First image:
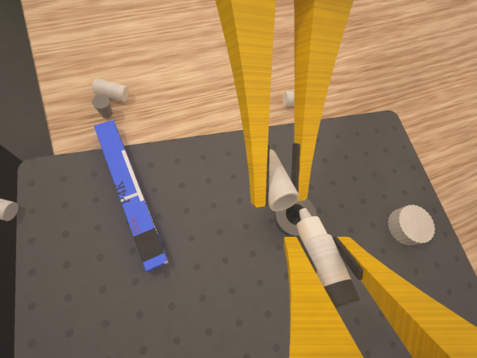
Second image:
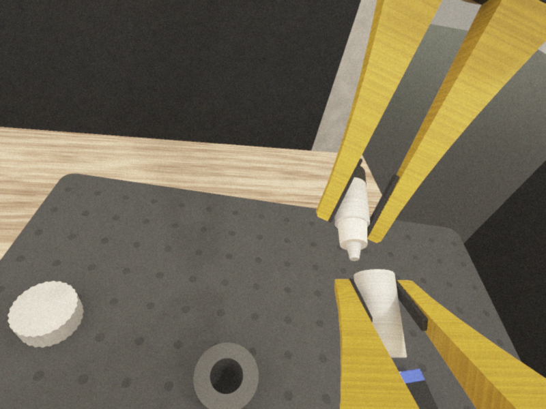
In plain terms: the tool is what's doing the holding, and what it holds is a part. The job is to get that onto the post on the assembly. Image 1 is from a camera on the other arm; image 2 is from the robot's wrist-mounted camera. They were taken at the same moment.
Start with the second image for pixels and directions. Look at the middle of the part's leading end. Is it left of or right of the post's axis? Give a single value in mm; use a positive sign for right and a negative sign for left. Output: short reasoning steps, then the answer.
Leading end at [373, 274], post at [354, 259]
Gap along the axis ≈ 6.5 mm
Pushed straight on, it lands at [372, 261]
Its miss has a component of 17.7 px right
Scale that way ≈ 2.2 px/mm
Offset = 17.7 / 2.2 = 8.0 mm
Answer: 8.0

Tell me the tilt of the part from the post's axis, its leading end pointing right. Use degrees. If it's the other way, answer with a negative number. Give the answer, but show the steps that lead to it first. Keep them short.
Leading end at [373, 274]
20 mm back along its center line: [379, 320]
If it were straight, that would be at [378, 319]
The difference has a component of 1.1 px right
At about 2.43 px/mm, that's 1.1 / 2.43 = 0.5 mm
Its back end leans asin(0.5 / 20) = 1° that way, so its leading end points left
Answer: -1

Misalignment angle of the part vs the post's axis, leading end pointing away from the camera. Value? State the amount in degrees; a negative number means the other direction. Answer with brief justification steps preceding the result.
Leading end at [373, 274]
20 mm back along its center line: [379, 320]
If it were straight, that would be at [378, 319]
The difference has a component of 1.3 px farther from the camera
At about 0.57 px/mm, that's 1.3 / 0.57 = 2.3 mm
Its back end leans asin(2.3 / 20) = 7° that way, so its leading end points closer to the camera
Answer: -7

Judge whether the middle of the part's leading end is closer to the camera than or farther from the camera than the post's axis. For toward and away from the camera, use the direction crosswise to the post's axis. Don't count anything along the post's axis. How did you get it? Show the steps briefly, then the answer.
The second image: leading end at [373, 274], post at [354, 259]
The first image: leading end at [284, 202], post at [302, 210]
Let g be the gap along the axis, d the offset away from the second image's camera, and s the offset to the right in the second image
s ≈ 8.1 mm
In the second image it looks 7.1 mm out along the axis: 0.92 g + 0.39 d - 0.01 s = 7.1
In the first image it looks -7.6 mm across the axis (right is positive): -0.77 d - 0.63 s = -7.6
Solving: g = 6.4 mm, d = 3.2 mm
Answer: farther

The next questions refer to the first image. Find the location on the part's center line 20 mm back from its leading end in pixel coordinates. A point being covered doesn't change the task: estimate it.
[271, 176]

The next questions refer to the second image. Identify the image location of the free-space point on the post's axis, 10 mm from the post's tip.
[355, 279]

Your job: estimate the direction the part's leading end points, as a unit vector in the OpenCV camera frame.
[0.02, -0.89, 0.45]

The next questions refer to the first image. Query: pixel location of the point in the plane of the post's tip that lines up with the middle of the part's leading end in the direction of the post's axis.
[288, 212]

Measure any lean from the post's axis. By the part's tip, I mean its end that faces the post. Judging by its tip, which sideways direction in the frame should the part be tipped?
Left

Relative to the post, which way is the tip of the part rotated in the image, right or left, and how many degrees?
Right, 6 degrees

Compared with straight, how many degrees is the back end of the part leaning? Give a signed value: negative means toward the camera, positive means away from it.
+3°

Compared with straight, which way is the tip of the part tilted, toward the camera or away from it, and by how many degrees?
Toward the camera, 3°
